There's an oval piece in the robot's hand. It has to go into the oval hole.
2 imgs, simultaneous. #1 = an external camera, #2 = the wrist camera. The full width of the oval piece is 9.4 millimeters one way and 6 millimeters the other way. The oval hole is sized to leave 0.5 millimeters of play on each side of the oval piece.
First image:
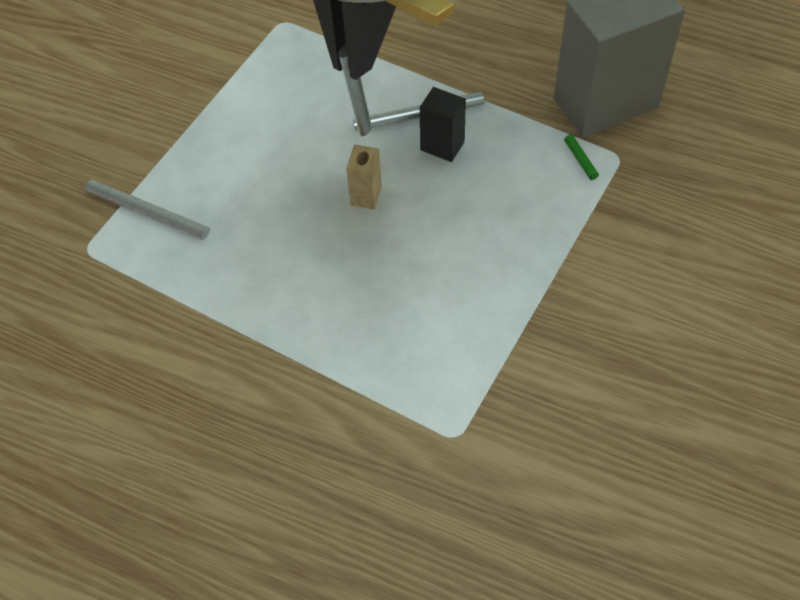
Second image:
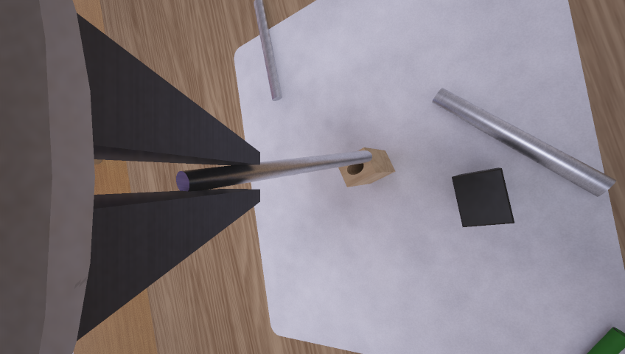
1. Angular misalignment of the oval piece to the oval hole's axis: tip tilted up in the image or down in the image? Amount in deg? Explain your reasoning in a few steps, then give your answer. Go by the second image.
Tip at (363, 156)
50 mm back along its center line: (283, 167)
If it were straight, that would be at (305, 152)
The difference has a component of 16.0 px down in the image
At about 2.94 px/mm, that's 16.0 / 2.94 = 5.4 mm
Its back end leans asin(5.4 / 50) = 6° that way, so its tip points up in the image
=> Up, 6°
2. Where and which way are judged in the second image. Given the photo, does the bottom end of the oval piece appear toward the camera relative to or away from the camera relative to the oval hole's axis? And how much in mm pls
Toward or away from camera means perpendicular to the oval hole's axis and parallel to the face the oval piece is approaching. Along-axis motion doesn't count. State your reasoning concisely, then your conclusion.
The second image: tip at (363, 156), oval hole at (355, 167)
The first image: tip at (365, 129), oval hole at (362, 158)
Let g be the gap along the axis, d the offset away from the second image's camera, and s the offset downward in the second image
s ≈ -5.8 mm
In the second image it looks -4.2 mm out along the axis: 0.41 g + 0.91 d + 0.04 s = -4.2
In the first image it looks 16.1 mm out along the axis: 0.63 g - 0.53 d - 0.57 s = 16.1
Solving: g = 12.1 mm, d = -9.8 mm
=> Toward, 9.8 mm
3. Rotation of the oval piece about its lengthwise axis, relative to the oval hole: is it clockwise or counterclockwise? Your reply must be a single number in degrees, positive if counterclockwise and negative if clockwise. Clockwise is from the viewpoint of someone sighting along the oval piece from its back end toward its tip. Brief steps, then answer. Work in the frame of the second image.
Across its tip, its midline runs from (363, 150) to (364, 162)
Matched to the oval hole, that would run from (361, 151) to (366, 162)
So it's rolled about 25° clockwise
=> -25
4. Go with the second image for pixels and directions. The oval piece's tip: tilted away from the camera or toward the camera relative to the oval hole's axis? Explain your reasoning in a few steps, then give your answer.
If it were straight, the oval piece would be seen about 22° from end-on
It's seen about 34° from end-on
Its back end leans 34 - 22 = 12° away from the camera, so its tip points toward the camera
=> Toward
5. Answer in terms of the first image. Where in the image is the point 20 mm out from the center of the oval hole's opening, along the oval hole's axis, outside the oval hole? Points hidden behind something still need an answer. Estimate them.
(360, 135)
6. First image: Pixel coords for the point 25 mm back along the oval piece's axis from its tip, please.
(360, 108)
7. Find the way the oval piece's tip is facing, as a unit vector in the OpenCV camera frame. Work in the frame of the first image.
[0.08, 0.31, 0.95]
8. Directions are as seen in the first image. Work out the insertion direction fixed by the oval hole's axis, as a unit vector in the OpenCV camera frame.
[0.03, 0.52, 0.85]
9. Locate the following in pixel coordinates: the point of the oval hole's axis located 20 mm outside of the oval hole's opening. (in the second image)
(338, 168)
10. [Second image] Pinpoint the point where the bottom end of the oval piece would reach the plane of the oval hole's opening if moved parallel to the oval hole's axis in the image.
(372, 157)
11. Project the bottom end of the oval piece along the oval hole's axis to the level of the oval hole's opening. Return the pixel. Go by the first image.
(366, 143)
